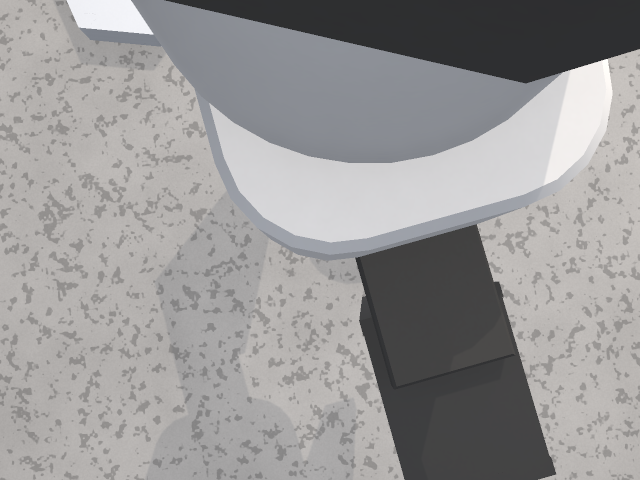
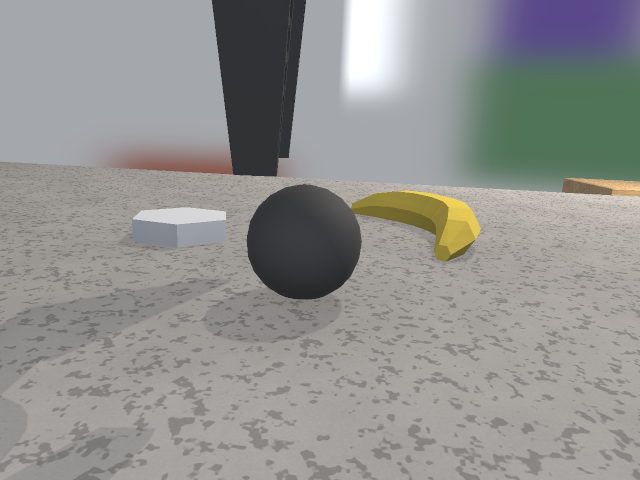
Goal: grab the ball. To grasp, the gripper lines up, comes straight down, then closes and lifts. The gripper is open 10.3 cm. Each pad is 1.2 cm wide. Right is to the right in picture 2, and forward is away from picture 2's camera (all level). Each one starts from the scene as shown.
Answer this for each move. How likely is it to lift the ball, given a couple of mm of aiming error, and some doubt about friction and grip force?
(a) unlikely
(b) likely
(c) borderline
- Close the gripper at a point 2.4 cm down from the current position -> c
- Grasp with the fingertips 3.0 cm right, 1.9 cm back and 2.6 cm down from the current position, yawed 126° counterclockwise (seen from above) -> a
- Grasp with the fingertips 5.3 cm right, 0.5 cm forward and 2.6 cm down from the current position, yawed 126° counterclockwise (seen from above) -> a
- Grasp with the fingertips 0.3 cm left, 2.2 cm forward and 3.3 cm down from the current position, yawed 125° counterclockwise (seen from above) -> a
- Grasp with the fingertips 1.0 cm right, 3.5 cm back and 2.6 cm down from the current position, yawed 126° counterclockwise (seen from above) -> a
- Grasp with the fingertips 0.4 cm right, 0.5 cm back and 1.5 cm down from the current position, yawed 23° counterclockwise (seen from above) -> a
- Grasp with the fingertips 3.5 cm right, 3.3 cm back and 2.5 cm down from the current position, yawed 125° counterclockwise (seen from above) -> a
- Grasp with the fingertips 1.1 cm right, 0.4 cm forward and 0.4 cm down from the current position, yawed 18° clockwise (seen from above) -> a
